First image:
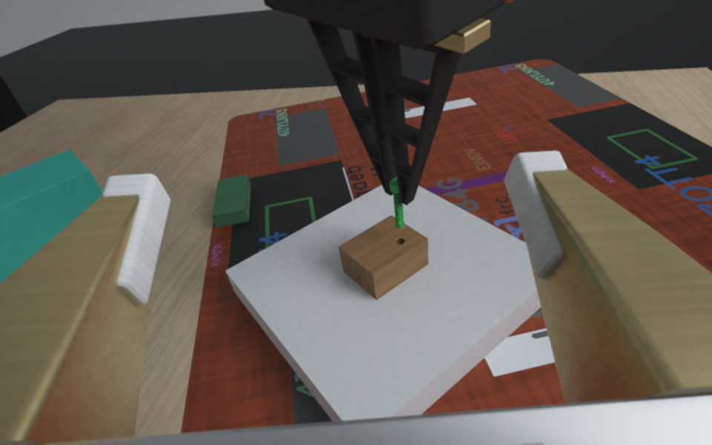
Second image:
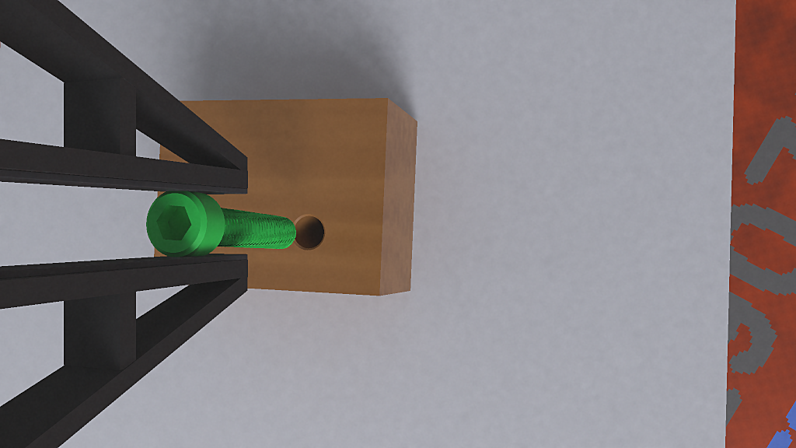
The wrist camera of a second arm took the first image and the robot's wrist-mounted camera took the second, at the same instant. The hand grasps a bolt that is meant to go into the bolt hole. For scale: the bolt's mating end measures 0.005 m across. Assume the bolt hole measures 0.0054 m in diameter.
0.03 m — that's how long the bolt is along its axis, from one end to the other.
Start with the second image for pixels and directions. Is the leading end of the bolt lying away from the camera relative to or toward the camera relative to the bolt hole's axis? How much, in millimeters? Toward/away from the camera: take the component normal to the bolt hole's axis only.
0 mm
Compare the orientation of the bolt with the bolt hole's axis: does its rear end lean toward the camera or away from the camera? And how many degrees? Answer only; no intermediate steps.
0 degrees
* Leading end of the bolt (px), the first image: (400,225)
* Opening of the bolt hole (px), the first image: (400,240)
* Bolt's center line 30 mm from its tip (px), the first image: (396,181)
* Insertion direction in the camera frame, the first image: [0.12, 0.78, 0.62]
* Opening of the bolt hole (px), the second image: (308,232)
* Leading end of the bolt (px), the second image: (281,232)
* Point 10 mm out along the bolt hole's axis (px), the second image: (284,229)
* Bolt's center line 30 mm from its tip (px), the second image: (173,222)
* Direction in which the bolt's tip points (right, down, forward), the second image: [0.25, 0.05, 0.97]
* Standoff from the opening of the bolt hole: 11 mm
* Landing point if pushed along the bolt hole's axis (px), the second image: (309,235)
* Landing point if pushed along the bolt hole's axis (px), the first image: (401,241)
